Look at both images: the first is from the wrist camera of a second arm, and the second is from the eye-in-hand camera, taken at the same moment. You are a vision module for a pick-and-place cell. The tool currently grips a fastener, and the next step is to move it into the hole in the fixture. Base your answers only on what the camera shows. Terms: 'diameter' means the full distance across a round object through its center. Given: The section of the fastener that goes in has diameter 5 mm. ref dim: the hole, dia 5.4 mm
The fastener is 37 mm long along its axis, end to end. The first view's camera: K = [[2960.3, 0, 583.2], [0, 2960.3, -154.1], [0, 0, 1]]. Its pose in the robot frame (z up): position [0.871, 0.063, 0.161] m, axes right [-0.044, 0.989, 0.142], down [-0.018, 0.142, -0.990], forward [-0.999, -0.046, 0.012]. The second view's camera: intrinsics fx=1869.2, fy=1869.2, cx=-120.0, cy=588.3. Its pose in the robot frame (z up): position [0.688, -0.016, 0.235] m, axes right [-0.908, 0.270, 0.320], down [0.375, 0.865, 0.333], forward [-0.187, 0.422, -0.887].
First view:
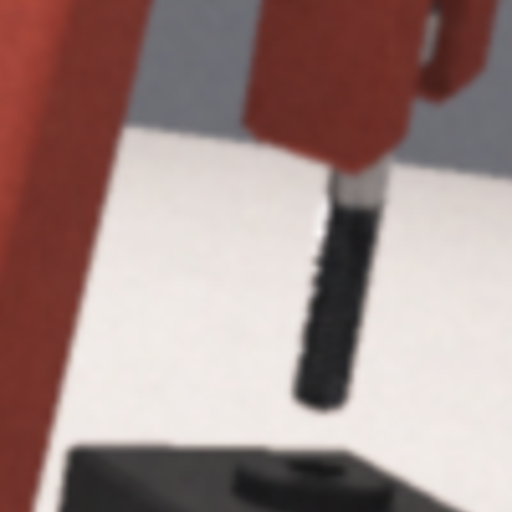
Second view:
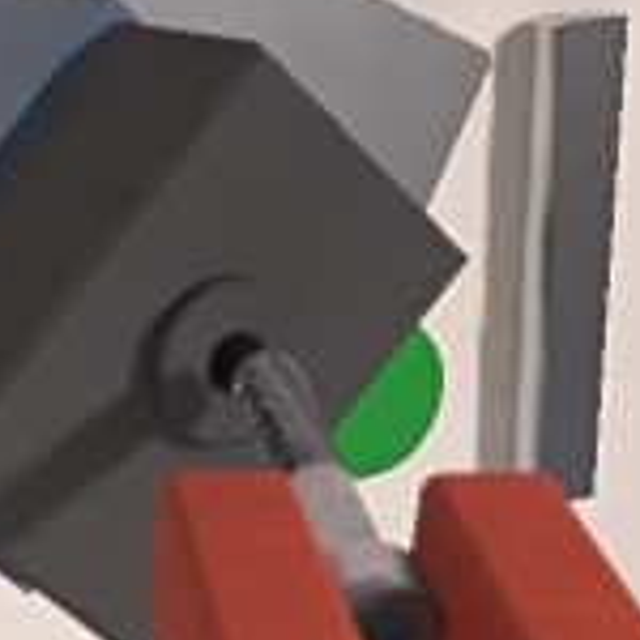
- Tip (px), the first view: (319, 398)
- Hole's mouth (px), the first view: (316, 468)
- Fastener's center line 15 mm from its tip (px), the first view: (348, 237)
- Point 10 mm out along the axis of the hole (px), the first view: (333, 346)
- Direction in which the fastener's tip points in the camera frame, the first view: [-0.18, 0.92, 0.34]
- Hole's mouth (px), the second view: (237, 365)
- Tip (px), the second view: (266, 379)
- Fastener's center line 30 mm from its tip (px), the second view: (355, 580)
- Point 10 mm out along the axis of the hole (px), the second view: (305, 396)
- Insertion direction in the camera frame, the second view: [-0.32, -0.33, 0.89]
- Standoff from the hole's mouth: 5.8 mm
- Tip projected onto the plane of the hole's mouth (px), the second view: (228, 362)
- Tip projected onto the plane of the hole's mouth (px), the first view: (309, 468)

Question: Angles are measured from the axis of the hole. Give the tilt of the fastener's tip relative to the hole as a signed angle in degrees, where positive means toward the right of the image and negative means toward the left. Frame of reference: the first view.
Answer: -2°

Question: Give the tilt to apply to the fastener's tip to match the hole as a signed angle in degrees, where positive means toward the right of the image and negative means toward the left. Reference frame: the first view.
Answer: +2°

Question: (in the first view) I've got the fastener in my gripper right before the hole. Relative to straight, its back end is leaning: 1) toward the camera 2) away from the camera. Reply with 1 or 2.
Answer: 1

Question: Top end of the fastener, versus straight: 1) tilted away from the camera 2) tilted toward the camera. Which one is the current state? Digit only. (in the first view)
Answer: 2
